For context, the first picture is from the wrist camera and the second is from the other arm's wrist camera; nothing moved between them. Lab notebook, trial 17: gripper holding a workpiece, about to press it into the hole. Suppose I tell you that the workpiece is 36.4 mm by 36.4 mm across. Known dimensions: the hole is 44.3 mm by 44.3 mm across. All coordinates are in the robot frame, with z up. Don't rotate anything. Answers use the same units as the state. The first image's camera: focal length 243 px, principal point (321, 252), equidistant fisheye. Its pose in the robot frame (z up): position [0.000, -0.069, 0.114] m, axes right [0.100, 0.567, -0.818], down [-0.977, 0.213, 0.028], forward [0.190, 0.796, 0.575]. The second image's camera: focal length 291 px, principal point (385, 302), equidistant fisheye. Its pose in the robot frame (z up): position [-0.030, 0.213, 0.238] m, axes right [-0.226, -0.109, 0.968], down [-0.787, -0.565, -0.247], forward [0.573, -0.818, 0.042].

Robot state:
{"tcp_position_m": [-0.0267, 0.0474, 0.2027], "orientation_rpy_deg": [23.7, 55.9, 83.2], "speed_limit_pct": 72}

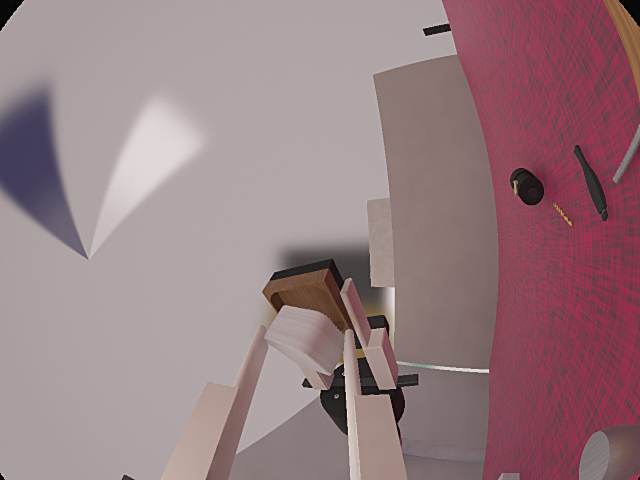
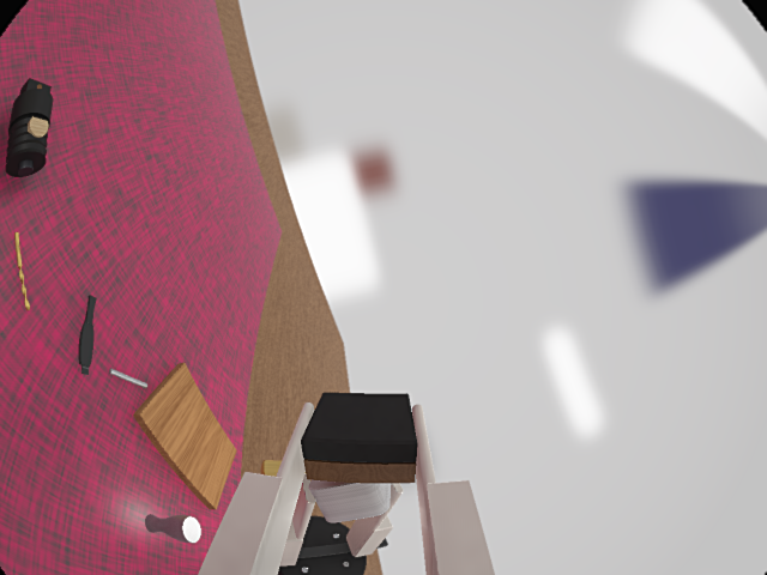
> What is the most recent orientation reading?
[23.7, 55.9, 83.2]
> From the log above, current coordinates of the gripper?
[-0.0267, 0.0474, 0.2027]
